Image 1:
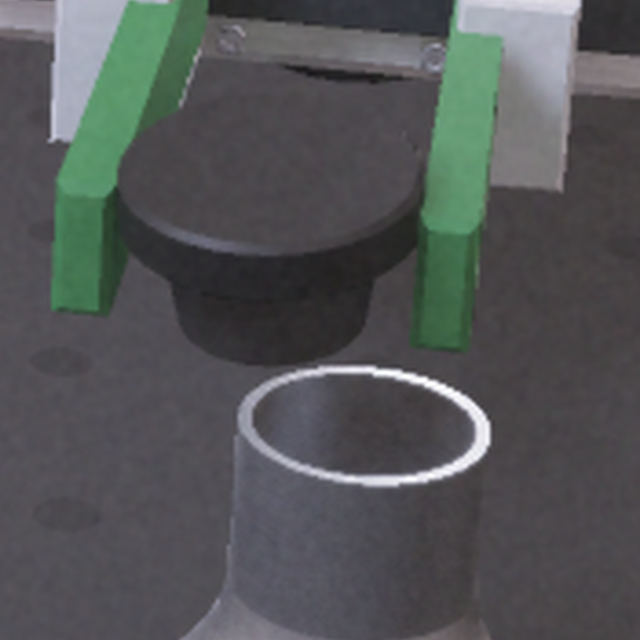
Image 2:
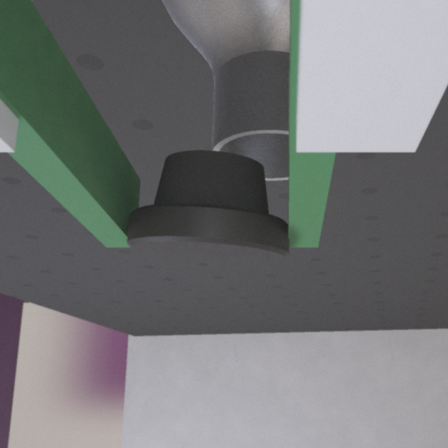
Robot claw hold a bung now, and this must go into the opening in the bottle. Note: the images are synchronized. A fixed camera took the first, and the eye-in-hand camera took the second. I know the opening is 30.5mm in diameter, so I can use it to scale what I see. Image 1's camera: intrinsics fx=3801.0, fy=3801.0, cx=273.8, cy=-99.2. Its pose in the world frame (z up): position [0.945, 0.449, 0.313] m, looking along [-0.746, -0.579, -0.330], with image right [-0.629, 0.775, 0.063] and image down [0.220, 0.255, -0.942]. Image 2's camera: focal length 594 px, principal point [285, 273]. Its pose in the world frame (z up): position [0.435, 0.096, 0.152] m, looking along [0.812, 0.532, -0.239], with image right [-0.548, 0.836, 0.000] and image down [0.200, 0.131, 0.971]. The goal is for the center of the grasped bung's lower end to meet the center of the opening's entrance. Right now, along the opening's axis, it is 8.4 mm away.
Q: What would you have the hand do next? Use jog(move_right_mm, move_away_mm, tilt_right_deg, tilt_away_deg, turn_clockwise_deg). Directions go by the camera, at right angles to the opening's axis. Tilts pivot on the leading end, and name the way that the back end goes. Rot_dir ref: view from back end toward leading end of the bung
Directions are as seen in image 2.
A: jog(15.4, 12.3, 3, -8, 0)
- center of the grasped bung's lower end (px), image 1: [272, 313]
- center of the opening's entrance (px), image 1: [364, 423]
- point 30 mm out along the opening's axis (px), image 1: [380, 220]
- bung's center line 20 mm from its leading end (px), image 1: [271, 189]
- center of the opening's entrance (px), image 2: [270, 157]
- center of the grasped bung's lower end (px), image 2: [215, 165]
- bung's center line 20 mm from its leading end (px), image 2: [210, 239]
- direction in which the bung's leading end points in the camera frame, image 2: [0.05, -0.99, 0.10]
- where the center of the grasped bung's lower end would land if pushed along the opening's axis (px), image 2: [216, 136]
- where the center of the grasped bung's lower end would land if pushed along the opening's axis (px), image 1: [268, 369]
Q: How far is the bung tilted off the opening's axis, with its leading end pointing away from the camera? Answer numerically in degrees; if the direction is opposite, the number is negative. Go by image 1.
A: 8
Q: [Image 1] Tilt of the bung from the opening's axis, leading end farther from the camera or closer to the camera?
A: farther
